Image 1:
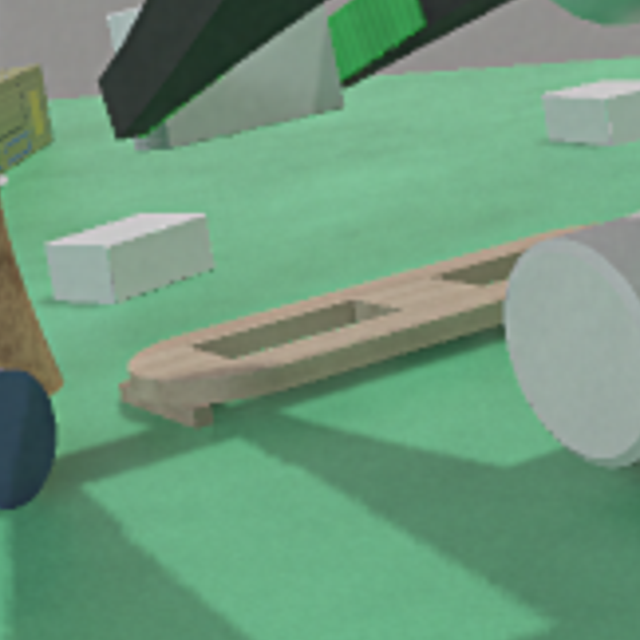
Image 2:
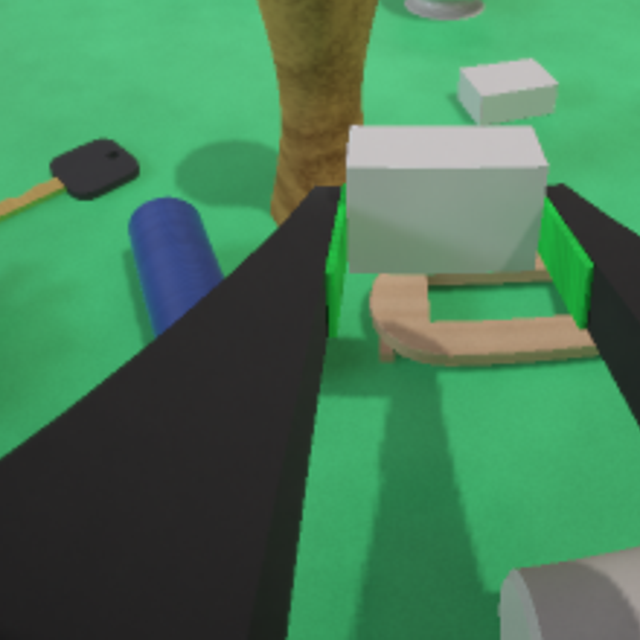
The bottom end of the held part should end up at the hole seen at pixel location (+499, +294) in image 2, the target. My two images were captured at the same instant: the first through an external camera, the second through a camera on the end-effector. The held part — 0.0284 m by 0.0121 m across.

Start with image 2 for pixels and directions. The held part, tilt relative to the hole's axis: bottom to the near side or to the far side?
near side
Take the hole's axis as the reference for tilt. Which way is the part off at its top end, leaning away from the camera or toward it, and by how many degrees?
Away from the camera, 4°
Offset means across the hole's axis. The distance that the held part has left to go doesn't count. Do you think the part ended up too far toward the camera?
Yes
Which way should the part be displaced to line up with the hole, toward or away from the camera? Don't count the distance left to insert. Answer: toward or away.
away
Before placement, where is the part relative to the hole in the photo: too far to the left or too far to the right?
It's too far to the left.
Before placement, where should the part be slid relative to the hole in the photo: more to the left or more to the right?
It should be slid more to the right.
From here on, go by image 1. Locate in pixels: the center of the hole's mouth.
[295, 328]
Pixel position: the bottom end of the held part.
[240, 130]
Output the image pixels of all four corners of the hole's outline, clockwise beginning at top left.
[187, 346], [353, 299], [404, 309], [232, 359]
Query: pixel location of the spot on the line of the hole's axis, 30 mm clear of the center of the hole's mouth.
[264, 145]
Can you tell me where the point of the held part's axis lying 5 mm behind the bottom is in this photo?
[233, 96]
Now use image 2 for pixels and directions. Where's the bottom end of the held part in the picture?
[439, 251]
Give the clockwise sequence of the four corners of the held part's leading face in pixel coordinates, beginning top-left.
[352, 228], [520, 227], [534, 272], [348, 274]
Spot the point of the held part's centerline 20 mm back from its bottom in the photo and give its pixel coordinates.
[445, 146]
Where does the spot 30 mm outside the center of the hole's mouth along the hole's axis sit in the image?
[513, 192]
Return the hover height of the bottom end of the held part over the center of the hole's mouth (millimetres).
36.5 mm
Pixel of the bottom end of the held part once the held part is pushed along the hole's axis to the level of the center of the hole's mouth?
[431, 381]
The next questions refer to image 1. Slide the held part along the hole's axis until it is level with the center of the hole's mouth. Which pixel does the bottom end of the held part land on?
[282, 376]
